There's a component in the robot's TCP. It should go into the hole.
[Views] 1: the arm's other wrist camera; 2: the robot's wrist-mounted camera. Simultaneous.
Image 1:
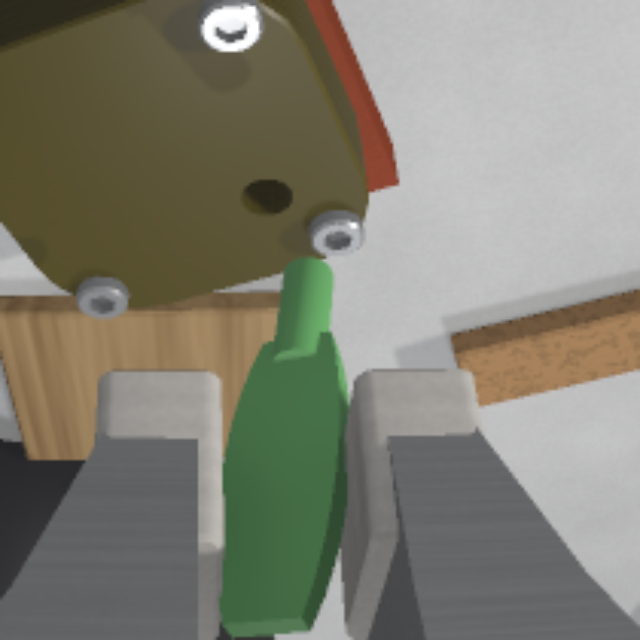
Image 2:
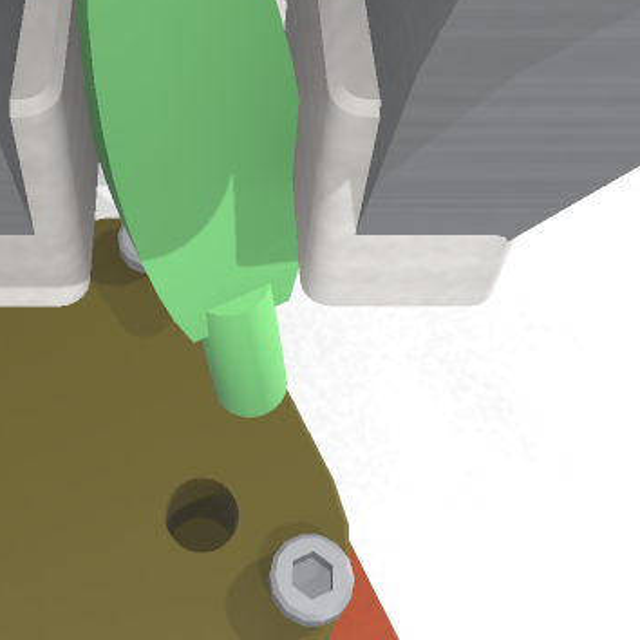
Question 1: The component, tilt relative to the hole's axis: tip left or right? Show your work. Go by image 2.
Tip at (251, 385)
30 mm back along its center line: (187, 81)
If it were straight, that would be at (276, 120)
The difference has a component of 92.3 px left
At about 20.01 px/mm, that's 92.3 / 20.01 = 4.6 mm
Its tail end leans asin(4.6 / 30) = 9° that way, so its tip points right
Final answer: Right

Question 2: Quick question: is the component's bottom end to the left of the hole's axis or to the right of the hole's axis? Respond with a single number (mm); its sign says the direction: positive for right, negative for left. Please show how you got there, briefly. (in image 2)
Tip at (251, 385), hole at (201, 514)
Gap along the axis ≈ 14.8 mm
Pushed straight in, it lands at (243, 463)
Its miss has a component of 38.8 px right
Scale that way ≈ 12.32 px/mm
Offset = 38.8 / 12.32 = 3.1 mm
Final answer: 3.1

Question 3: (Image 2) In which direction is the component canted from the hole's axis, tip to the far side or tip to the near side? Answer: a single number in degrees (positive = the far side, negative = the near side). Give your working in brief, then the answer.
If it were straight, the component would be seen about 25° from end-on
It's seen about 31° from end-on
Its tail end leans 31 - 25 = 6° to the far side, so its tip points to the near side
Final answer: -6

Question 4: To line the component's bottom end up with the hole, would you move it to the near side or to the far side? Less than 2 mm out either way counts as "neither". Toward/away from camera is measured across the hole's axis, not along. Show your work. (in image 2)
Image 2: tip at (251, 385), hole at (201, 514)
Image 1: tip at (308, 274), hole at (266, 197)
Let g be the gap along the axis, d the offset away from image 2's camera, and s the offset to the right in image 2
s ≈ 3.2 mm
In image 2 it looks 8.6 mm out along the axis: 0.32 g + 0.95 d - 0.05 s = 8.6
In image 1 it looks 8.1 mm out along the axis: 0.72 g - 0.68 d + 0.11 s = 8.1
Solving: g = 14.8 mm, d = 4.2 mm
Final answer: Near side
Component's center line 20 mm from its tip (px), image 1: (291, 428)
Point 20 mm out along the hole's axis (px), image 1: (274, 340)
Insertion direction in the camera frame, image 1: [0.00, -0.74, 0.67]
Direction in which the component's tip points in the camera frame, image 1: [0.15, -0.66, 0.73]
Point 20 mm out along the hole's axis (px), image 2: (203, 410)
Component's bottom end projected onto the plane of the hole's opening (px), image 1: (299, 171)

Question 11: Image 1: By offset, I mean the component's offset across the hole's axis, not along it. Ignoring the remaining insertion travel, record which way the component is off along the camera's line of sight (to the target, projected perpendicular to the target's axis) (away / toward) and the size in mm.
Toward, 3.7 mm

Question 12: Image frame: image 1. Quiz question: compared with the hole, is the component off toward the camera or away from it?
Toward it
